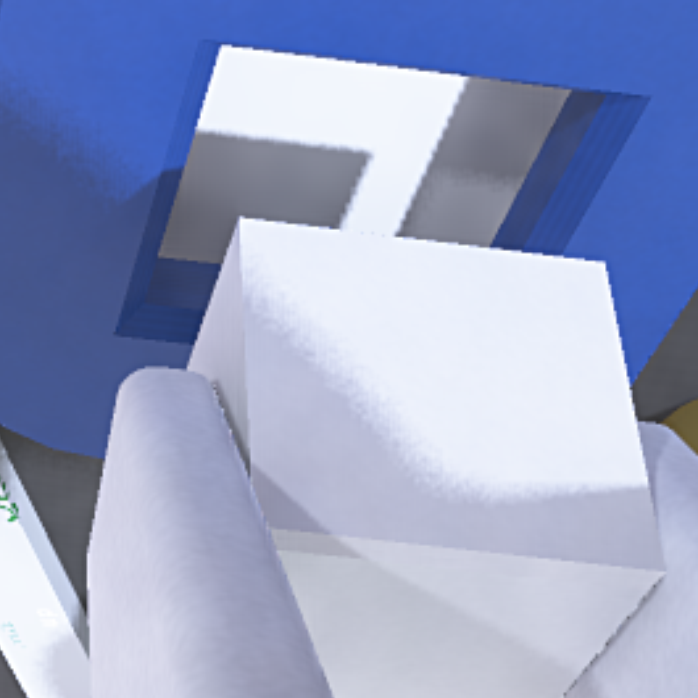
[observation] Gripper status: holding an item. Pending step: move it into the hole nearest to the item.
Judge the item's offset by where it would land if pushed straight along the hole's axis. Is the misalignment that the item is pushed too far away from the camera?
Yes
